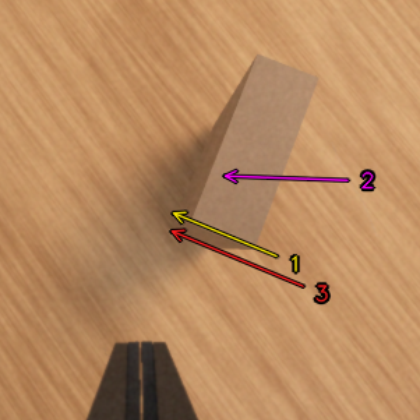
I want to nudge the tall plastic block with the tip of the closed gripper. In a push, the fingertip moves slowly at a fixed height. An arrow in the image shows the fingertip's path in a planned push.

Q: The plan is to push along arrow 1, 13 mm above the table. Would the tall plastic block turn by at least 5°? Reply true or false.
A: true
